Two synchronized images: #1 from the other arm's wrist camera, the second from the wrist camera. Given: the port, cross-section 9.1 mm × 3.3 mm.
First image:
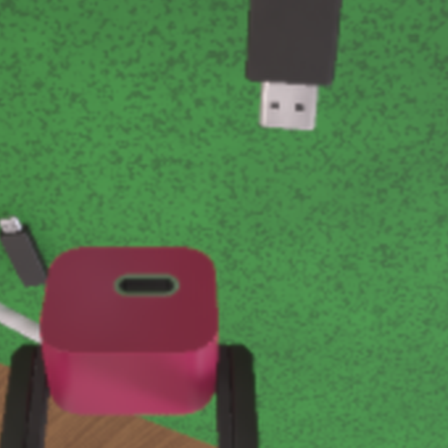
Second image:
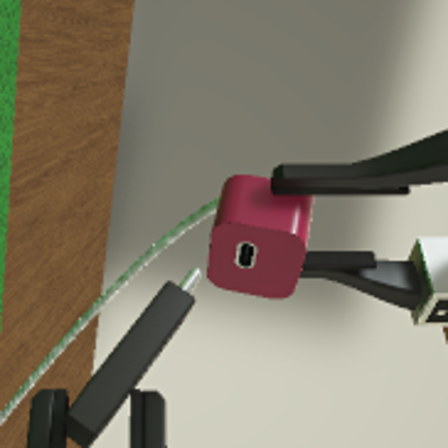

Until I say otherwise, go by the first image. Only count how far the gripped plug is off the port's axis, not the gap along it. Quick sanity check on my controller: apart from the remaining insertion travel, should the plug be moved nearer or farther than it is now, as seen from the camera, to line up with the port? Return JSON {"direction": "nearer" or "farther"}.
{"direction": "nearer"}
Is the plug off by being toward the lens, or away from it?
Away from the lens, 10.5 mm.
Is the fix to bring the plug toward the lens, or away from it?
Toward the lens, 10.5 mm.
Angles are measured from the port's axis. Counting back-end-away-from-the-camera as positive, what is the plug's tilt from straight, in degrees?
19 degrees
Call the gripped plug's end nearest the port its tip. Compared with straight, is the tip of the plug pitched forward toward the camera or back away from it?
The tip is pitched forward toward the camera.
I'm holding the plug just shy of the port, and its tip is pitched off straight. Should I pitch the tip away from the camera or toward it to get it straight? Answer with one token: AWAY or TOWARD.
AWAY
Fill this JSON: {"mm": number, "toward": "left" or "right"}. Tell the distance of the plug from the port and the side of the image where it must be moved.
{"mm": 20.6, "toward": "left"}
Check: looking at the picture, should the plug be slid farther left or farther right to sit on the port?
Farther left
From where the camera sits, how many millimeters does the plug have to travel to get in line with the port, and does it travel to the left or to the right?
20.6 mm, to the left
